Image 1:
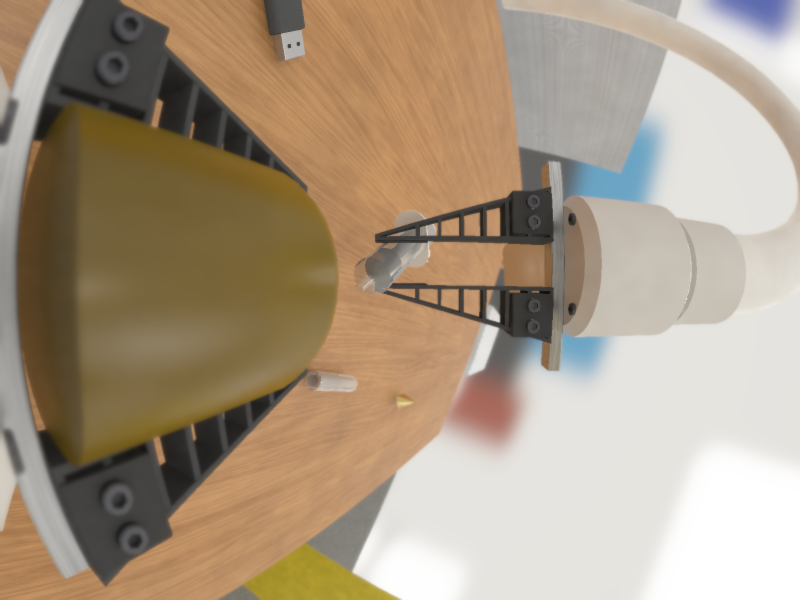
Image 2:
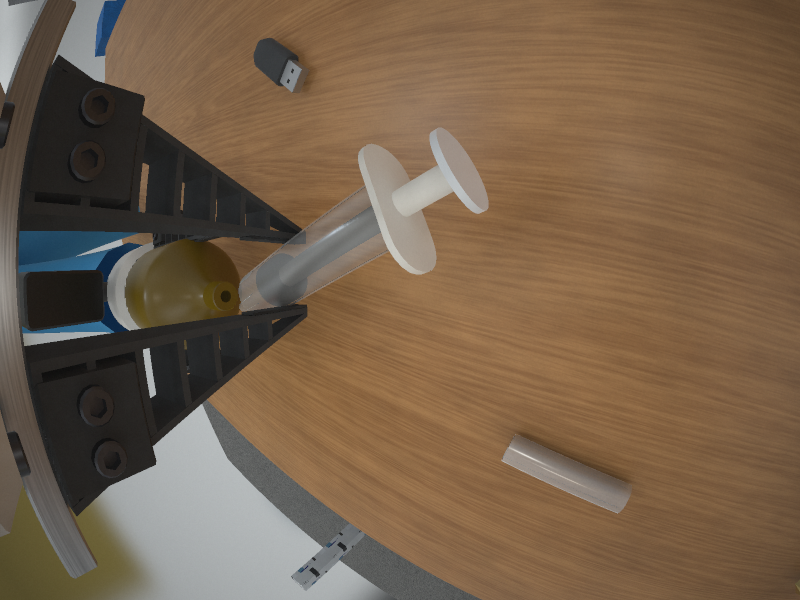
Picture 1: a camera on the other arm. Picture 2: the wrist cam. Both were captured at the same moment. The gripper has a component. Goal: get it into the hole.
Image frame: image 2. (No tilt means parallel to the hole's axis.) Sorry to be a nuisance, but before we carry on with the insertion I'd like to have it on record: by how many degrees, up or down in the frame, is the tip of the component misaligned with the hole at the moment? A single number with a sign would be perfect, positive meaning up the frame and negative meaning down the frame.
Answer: -21°

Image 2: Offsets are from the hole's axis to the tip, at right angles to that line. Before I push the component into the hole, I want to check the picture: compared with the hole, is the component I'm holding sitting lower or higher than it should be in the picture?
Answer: lower

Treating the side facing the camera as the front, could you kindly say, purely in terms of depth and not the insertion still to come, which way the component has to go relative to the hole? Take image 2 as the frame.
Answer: Toward the back

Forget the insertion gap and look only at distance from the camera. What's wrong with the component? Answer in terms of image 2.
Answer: Too close to the camera.

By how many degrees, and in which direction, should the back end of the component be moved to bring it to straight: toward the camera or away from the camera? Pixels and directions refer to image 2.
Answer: 2°, away from the camera

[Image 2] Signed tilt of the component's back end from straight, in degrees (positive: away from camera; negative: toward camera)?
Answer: -2°

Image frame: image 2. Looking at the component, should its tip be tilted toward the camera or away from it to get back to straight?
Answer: toward
